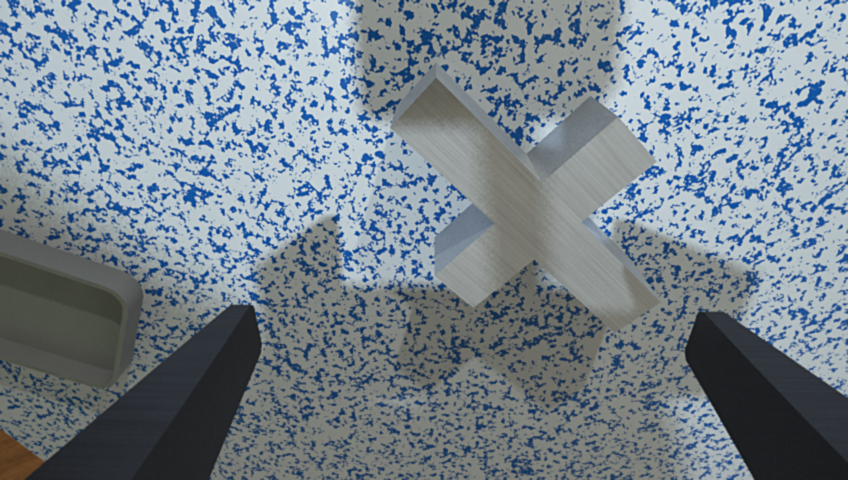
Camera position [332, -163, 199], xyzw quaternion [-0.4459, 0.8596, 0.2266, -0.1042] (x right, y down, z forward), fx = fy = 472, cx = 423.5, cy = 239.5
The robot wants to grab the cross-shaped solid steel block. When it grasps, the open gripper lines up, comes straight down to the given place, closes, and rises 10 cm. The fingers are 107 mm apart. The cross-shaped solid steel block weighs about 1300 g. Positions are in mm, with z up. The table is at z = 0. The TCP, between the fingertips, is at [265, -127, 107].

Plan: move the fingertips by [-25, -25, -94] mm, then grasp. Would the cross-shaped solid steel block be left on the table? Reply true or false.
false

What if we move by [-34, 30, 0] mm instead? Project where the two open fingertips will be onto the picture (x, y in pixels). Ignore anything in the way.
[266, 445] and [630, 452]

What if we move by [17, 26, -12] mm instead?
[161, 298] and [553, 304]
